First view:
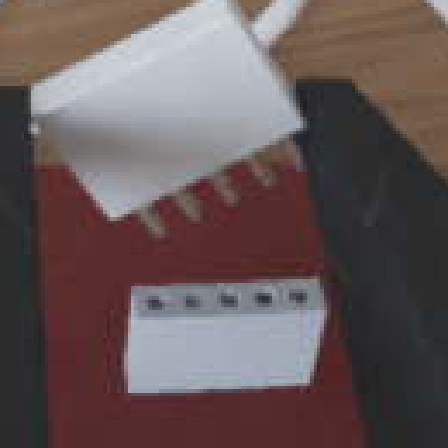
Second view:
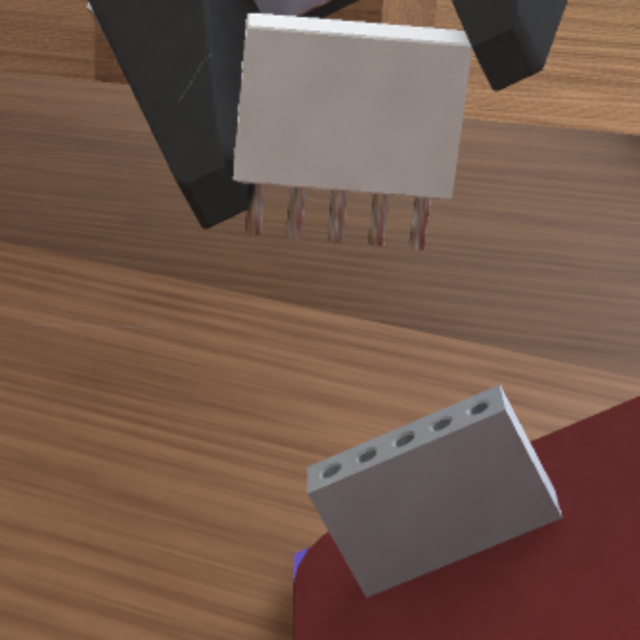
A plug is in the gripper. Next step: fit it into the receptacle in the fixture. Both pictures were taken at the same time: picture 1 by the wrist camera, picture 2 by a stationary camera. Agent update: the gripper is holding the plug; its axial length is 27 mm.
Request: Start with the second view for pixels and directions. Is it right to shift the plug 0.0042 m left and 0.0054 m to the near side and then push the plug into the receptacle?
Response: Not yet. Tilt the plug's tail end 31.6° left and 6.2° to the far side, pivoting on its leading end. Then make that move, and guide it straight in.
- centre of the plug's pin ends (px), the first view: [232, 197]
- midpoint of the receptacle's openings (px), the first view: [229, 299]
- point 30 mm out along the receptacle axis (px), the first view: [254, 139]
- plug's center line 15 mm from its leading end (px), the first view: [177, 121]
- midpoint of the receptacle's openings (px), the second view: [403, 439]
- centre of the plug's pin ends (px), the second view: [334, 239]
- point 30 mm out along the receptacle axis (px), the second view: [295, 240]
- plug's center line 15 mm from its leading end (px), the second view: [347, 125]
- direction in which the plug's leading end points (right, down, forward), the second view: [-0.07, 0.94, 0.34]
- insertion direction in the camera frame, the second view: [0.47, 0.84, 0.27]
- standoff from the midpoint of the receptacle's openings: 0.0256 m
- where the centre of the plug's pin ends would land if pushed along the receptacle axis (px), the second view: [423, 405]
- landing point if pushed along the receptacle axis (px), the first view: [212, 330]
